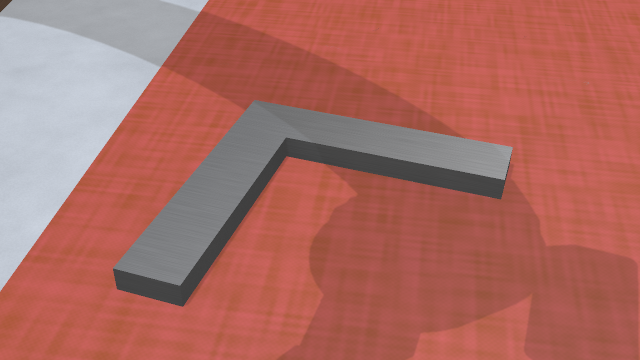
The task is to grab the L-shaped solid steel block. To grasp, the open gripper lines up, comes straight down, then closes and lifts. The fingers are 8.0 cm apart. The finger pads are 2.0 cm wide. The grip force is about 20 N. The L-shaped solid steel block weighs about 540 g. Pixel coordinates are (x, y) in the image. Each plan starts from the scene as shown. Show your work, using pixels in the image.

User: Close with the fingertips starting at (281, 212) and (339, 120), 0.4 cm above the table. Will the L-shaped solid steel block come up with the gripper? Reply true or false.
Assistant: Way in: clear.
The fingers overlap it by 0.6 cm from their tips.
Width at the pads: 2.7 cm
Once gripped, the pads press on it head-on.
Weight: about 540 g
Center of mass: (302, 171), 3.1 cm horizontally from the middle of where it's gripped
The pads can hold that.
Answer: true

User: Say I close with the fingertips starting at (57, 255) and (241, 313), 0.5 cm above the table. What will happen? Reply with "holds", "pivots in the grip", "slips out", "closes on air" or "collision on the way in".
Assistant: Way in: clear.
The fingers overlap it by 0.5 cm from their tips.
Width at the pads: 2.7 cm
Once gripped, the pads press on it head-on.
Weight: about 540 g
Center of mass: (302, 171), 9.0 cm horizontally from the middle of where it's gripped
That's more twist than the pads can resist.
Answer: pivots in the grip

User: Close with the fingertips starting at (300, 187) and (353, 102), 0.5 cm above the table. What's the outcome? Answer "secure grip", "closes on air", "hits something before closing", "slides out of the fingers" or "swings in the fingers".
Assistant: Way in: clear.
The fingers overlap it by 0.6 cm from their tips.
Width at the pads: 2.7 cm
Once gripped, the pads press on it head-on.
Weight: about 540 g
Center of mass: (302, 171), 3.1 cm horizontally from the middle of where it's gripped
The pads can hold that.
Answer: secure grip
